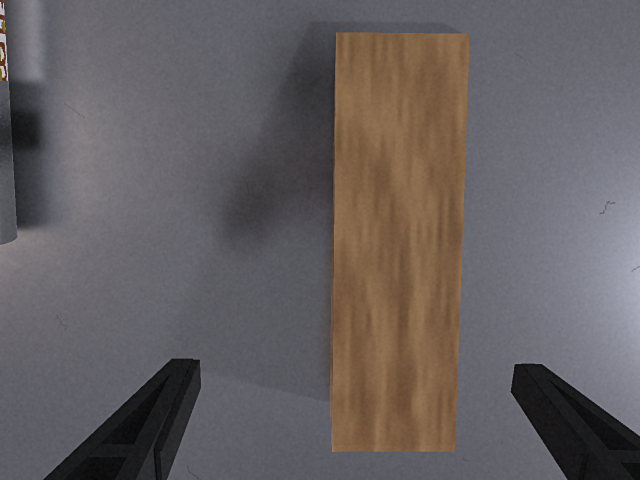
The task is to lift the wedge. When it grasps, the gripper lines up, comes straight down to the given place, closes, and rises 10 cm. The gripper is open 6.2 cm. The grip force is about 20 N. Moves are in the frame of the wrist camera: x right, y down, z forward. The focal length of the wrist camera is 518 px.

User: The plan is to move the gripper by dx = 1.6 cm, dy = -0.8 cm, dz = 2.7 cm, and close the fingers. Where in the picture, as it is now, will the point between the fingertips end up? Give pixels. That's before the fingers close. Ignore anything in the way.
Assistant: [413, 313]

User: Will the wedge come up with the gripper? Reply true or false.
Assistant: false

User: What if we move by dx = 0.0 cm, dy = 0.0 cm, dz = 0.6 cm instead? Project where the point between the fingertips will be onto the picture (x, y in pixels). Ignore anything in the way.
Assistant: [355, 368]

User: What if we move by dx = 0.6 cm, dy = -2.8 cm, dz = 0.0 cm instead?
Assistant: [388, 233]

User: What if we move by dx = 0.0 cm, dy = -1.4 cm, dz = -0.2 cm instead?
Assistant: [358, 305]
